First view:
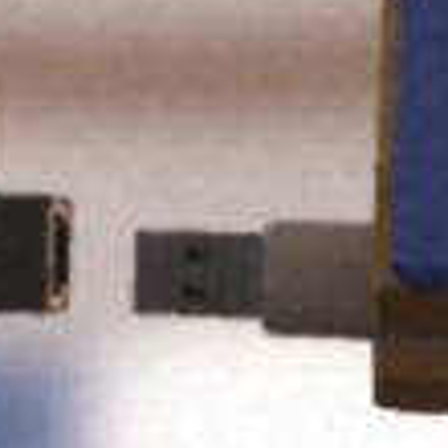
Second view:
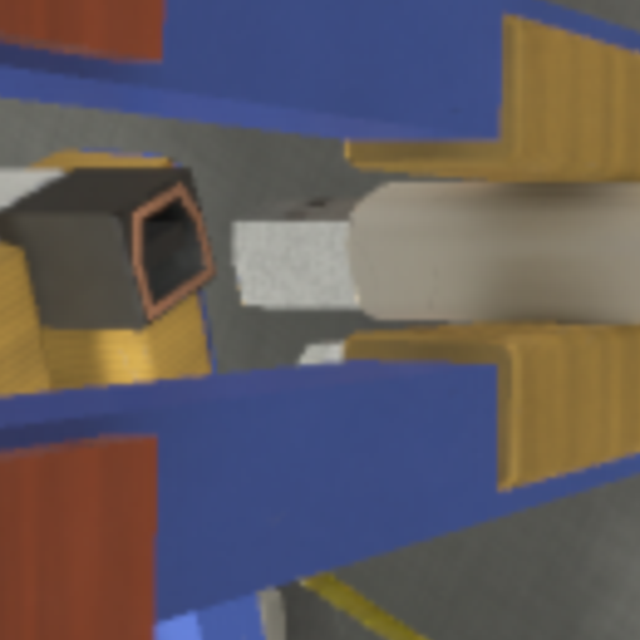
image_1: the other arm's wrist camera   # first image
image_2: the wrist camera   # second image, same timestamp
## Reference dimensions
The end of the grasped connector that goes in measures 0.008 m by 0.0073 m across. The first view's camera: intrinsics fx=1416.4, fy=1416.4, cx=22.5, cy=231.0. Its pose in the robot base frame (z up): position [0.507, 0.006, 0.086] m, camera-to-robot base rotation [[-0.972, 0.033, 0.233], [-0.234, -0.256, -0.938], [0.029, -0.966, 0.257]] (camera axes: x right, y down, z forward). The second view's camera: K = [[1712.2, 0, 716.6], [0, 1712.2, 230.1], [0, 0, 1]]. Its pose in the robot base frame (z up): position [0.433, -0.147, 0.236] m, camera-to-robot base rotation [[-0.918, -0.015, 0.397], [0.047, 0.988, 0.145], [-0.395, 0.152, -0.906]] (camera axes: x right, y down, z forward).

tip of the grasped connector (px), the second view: x=258, y=249
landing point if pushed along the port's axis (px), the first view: x=58, y=269
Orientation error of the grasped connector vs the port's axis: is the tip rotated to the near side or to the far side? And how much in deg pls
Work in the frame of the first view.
0 deg
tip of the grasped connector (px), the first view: x=139, y=272
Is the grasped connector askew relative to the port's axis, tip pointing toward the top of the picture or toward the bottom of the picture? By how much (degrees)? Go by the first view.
0 deg
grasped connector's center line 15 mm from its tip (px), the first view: x=298, y=279
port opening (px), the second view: x=170, y=247
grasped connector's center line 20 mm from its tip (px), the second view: x=464, y=251
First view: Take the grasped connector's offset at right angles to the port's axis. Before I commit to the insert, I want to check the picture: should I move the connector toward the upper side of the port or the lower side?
Move it toward the upper side in the picture.
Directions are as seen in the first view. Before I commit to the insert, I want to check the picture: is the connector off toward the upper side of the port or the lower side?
It's off toward the lower side in the picture.
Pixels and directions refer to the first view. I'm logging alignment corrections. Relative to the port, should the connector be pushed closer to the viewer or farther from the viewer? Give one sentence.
It should be pushed farther from the viewer.
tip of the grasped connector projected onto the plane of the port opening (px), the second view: x=181, y=248
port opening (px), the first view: x=60, y=254
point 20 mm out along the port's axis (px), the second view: x=370, y=249
